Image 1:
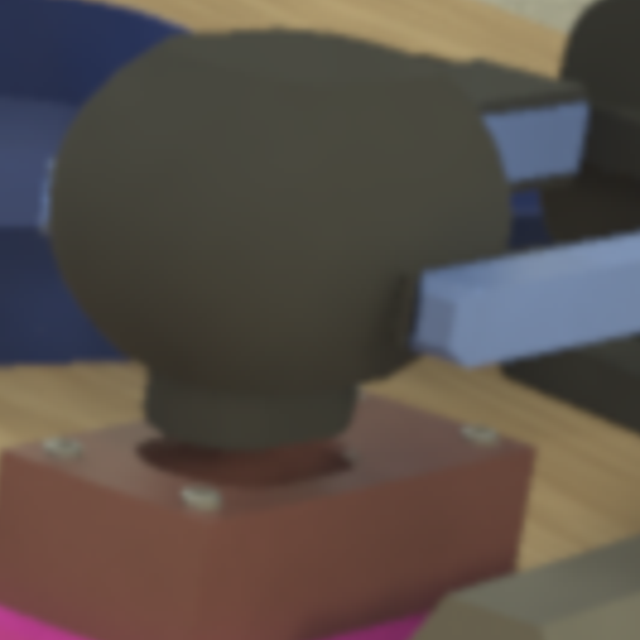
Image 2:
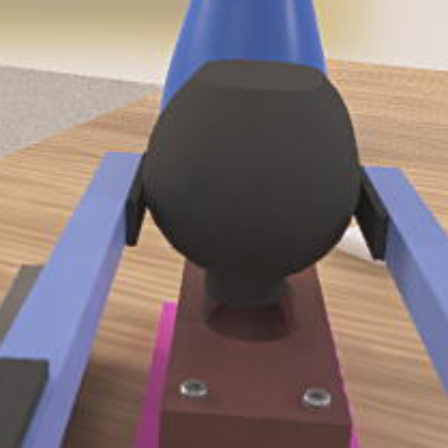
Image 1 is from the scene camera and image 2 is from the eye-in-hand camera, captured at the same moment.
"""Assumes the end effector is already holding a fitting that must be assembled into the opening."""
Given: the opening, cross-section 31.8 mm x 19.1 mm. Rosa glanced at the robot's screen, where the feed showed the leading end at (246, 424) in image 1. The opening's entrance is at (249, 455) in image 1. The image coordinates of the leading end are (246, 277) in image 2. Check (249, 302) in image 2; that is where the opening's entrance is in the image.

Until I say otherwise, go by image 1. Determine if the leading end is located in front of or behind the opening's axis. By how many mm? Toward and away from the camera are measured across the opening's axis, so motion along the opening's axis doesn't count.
In front, 2.9 mm
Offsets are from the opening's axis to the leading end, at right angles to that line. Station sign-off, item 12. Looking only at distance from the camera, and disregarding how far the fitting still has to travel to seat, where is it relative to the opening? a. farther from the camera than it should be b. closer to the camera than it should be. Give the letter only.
b
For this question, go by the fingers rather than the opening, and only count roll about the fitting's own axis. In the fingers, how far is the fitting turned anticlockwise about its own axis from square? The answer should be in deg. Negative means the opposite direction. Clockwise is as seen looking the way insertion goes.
-6
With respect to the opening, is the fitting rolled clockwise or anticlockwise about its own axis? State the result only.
Clockwise
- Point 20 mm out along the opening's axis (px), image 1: (273, 299)
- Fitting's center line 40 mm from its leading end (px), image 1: (296, 108)
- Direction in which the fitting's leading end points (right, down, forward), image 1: [-0.12, 0.93, 0.34]
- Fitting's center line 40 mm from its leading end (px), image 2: (258, 103)
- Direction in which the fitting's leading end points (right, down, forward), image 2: [-0.04, 0.97, 0.22]
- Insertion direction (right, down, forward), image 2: [-0.04, 0.97, 0.22]
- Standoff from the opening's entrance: 4.6 mm
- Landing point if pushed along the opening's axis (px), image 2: (245, 296)
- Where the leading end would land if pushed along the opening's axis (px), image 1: (241, 460)
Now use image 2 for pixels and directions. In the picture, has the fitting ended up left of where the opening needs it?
Yes
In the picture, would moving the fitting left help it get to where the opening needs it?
No
